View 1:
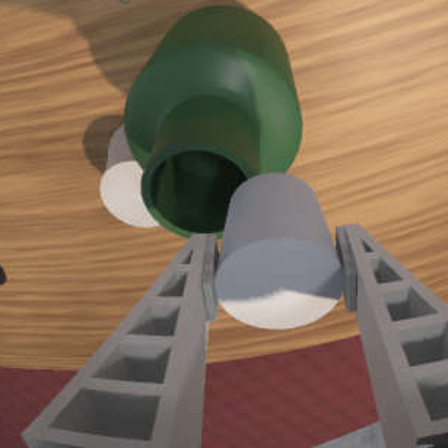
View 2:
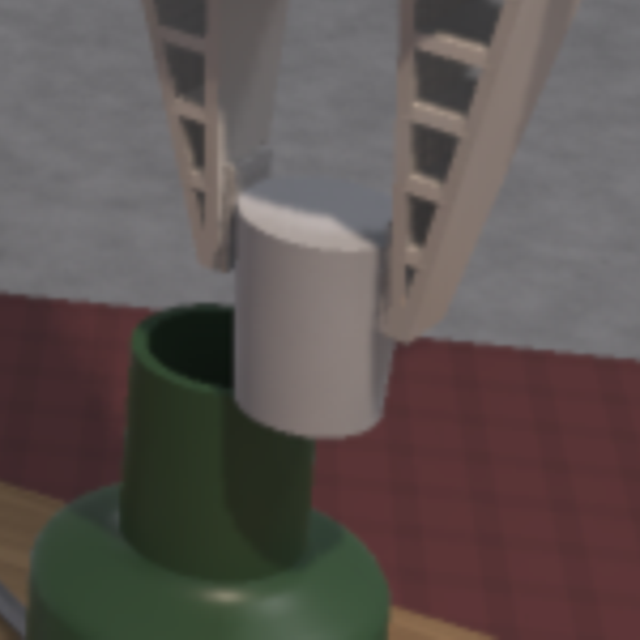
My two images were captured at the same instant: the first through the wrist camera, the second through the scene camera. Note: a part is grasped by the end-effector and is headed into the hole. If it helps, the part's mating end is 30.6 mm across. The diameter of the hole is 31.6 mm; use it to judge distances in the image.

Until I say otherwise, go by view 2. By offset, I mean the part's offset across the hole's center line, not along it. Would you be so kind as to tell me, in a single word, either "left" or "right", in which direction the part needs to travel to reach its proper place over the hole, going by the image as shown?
left

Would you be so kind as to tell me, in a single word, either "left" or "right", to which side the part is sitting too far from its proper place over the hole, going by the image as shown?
right

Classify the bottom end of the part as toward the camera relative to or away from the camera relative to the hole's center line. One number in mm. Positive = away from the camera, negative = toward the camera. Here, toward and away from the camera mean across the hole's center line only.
-17.1

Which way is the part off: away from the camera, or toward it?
toward
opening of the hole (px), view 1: (200, 193)
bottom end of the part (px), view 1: (274, 209)
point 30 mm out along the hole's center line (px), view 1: (189, 251)
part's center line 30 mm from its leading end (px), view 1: (278, 267)
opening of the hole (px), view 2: (226, 348)
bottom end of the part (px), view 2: (307, 400)
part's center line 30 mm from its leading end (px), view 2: (321, 252)
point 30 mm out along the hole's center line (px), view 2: (237, 206)
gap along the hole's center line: 0.3 mm
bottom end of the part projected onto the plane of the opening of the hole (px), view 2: (307, 401)
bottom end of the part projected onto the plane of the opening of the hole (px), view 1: (274, 209)
